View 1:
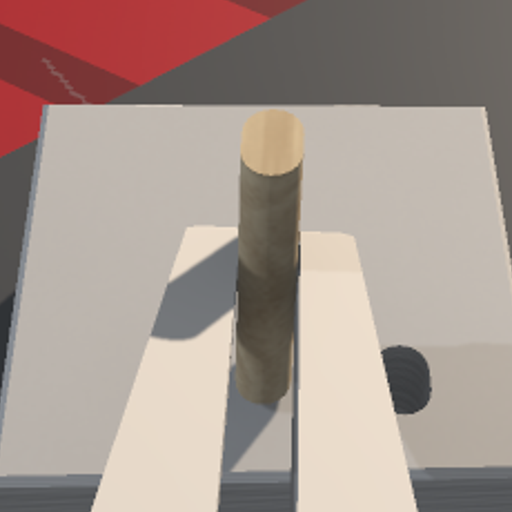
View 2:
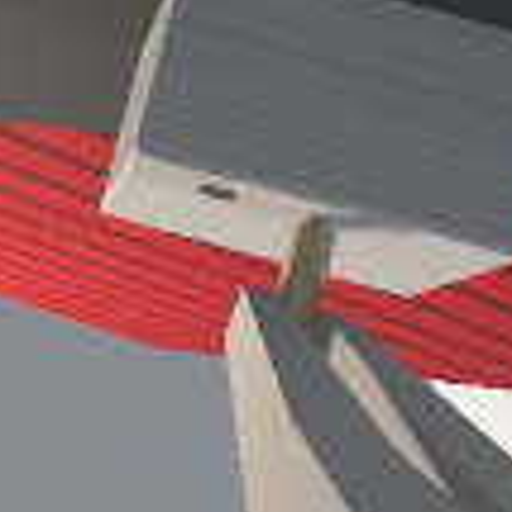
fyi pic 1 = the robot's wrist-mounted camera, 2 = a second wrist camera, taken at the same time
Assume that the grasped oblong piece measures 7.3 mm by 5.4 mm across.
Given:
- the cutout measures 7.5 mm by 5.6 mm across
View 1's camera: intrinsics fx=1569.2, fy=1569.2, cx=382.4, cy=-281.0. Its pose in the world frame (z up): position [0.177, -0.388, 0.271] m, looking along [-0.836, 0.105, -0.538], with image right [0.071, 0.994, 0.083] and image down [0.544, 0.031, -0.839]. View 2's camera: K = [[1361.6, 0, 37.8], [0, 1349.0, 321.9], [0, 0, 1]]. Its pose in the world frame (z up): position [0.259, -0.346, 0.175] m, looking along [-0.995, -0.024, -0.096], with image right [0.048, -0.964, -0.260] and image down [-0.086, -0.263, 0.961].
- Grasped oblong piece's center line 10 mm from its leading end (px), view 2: [297, 302]
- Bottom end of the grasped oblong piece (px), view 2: [314, 229]

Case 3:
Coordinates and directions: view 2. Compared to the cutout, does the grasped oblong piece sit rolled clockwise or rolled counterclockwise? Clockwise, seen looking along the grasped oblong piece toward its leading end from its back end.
Clockwise
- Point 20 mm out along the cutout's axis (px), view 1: [422, 243]
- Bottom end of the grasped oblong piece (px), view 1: [263, 369]
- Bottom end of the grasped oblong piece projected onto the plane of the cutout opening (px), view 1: [263, 377]
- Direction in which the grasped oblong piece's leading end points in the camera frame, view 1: [-0.06, 0.84, 0.54]
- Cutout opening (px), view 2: [218, 193]

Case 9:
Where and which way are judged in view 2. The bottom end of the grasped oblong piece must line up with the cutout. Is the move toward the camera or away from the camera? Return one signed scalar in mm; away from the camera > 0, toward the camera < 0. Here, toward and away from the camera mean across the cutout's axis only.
-3

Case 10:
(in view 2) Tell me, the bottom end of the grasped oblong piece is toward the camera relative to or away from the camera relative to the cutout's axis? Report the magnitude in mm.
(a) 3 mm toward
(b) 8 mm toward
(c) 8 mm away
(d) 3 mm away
d
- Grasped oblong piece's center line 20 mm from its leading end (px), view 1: [269, 232]
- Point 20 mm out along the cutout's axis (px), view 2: [180, 339]

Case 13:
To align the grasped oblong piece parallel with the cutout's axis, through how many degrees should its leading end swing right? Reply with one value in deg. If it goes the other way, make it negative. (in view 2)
1

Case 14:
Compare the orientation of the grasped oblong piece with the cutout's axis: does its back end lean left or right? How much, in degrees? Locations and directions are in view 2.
1 deg right
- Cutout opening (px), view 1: [402, 379]
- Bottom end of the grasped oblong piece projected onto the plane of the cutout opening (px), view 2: [316, 220]
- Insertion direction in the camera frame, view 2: [0.26, -0.96, 0.10]

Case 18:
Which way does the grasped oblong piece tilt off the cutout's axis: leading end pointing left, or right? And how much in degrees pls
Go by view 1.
1 deg right

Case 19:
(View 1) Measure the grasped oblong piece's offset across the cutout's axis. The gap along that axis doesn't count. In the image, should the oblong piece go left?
No
